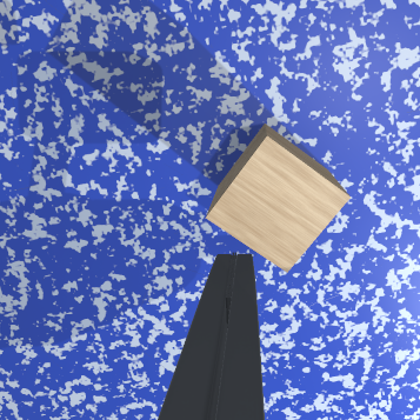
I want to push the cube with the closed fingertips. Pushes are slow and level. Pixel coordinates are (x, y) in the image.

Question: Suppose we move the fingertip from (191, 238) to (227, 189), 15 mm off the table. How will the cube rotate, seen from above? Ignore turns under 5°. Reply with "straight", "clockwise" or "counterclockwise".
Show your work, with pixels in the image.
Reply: In the image, it goes mostly up.
The center of mass is at (275, 190). Projected to the push's height, it's at (274, 186).
The push's line passes left of the center of mass.
Pushing up, left of the center of mass, turns it clockwise.
Answer: clockwise
